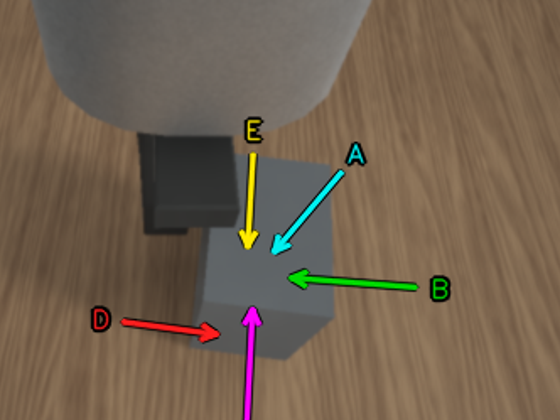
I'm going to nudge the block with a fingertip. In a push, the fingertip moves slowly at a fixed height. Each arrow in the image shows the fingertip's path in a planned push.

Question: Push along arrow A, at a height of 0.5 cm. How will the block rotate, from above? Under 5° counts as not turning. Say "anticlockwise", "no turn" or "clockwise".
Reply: no turn
